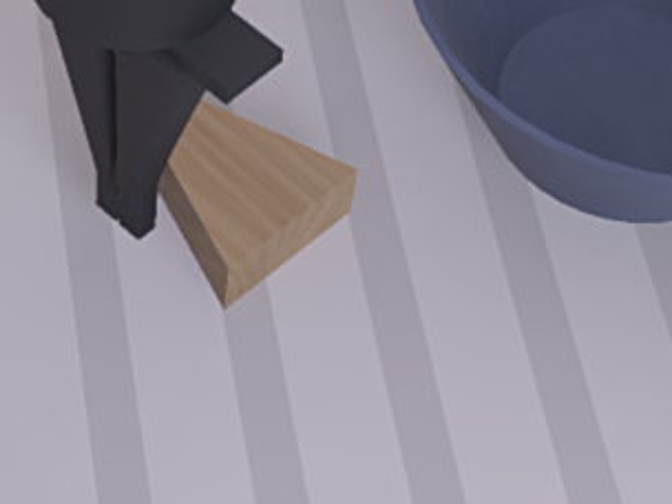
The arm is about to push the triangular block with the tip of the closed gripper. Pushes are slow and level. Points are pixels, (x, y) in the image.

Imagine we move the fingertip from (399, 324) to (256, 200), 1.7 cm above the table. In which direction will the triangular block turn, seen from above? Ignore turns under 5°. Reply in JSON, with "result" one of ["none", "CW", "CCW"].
{"result": "none"}
